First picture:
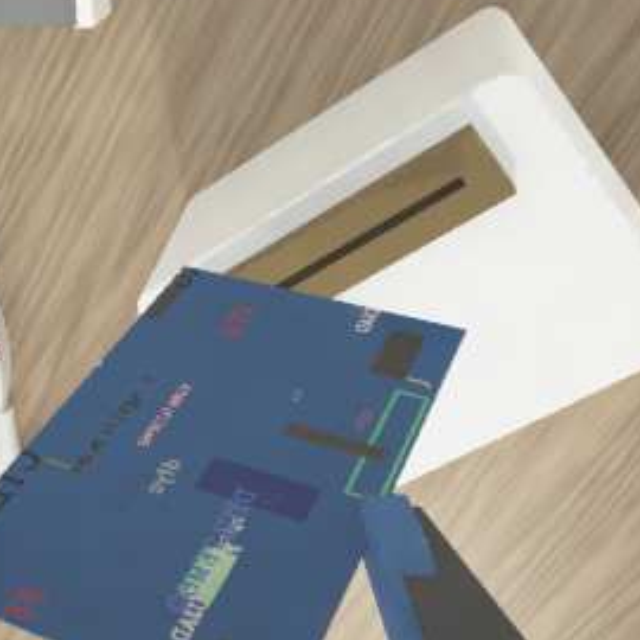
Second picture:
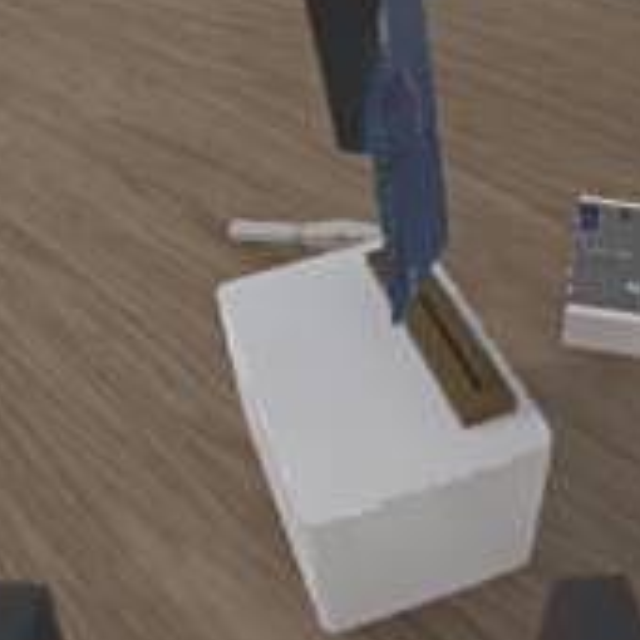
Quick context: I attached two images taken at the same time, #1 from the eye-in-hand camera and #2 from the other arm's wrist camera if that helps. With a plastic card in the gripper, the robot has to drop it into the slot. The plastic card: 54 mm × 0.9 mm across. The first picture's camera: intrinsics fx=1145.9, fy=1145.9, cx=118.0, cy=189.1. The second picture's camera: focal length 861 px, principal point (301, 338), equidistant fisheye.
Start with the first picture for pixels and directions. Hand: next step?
Tilt the plastic card's rear end 14.2° right and 10.6° towards the camera, pivoting on its tip. Twist it 37.1° counterclockwise, as seen from its rear end. Shift the plastic card 2 mm right and 4 mm towards the camera. Then guide it straight in.
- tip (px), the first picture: (317, 297)
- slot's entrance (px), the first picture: (335, 255)
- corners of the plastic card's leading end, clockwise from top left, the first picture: (191, 266), (458, 326), (458, 331), (191, 270)
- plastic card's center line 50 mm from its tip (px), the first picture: (200, 471)
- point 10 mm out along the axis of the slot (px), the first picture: (332, 277)
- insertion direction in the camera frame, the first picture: [0.24, -0.35, 0.91]
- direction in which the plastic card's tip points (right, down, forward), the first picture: [0.48, -0.45, 0.75]
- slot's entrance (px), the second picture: (435, 318)
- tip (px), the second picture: (423, 278)
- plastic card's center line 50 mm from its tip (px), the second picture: (402, 87)
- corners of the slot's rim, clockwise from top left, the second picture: (393, 258), (400, 256), (484, 388), (476, 391)
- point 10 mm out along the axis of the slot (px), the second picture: (435, 290)
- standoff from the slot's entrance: 11 mm
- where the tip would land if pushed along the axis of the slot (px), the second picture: (424, 310)
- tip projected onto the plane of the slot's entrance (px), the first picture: (322, 272)
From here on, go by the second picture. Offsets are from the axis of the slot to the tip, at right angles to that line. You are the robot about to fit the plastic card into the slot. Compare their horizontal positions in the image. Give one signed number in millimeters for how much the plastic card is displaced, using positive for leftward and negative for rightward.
+3 mm
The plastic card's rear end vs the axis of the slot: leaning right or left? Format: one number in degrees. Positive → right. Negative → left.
-4.6
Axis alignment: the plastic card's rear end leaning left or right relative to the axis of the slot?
left
